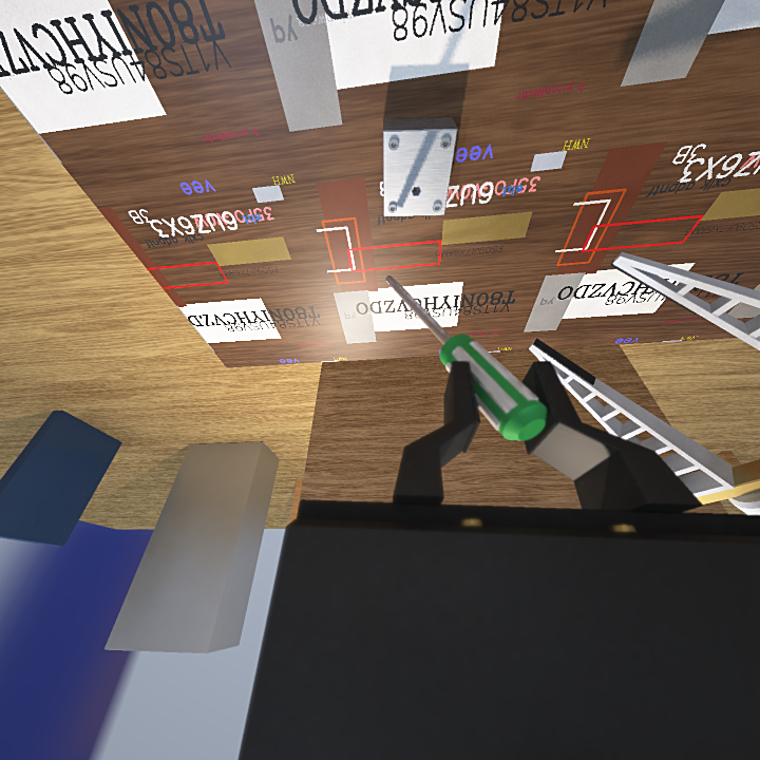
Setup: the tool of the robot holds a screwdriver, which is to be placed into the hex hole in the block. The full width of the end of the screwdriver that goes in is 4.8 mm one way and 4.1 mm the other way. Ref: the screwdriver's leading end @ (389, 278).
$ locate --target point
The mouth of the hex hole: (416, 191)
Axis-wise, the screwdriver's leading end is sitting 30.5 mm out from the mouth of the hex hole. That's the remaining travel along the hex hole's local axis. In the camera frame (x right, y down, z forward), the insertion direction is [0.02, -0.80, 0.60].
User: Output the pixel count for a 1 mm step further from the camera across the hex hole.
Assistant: 1.9

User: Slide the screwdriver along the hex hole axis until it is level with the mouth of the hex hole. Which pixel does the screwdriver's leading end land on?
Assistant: (388, 251)

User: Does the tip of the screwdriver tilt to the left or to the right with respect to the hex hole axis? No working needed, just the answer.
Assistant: Left

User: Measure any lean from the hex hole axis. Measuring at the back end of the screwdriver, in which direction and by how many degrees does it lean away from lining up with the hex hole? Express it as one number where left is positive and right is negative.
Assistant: -20°

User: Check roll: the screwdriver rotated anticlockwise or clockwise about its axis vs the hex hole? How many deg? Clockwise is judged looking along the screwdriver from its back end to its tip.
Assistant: Hard to tell from this view: probably between 10° clockwise and 20° anticlockwise. A closer look or another angle would help.

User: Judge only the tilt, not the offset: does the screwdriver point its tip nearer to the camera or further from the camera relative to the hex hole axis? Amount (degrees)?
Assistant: Further, 12°

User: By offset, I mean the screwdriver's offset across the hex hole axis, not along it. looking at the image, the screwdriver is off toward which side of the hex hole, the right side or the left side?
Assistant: the left side

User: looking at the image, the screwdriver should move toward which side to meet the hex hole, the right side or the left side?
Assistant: the right side

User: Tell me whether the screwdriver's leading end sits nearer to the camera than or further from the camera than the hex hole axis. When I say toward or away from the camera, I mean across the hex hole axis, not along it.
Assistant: Further
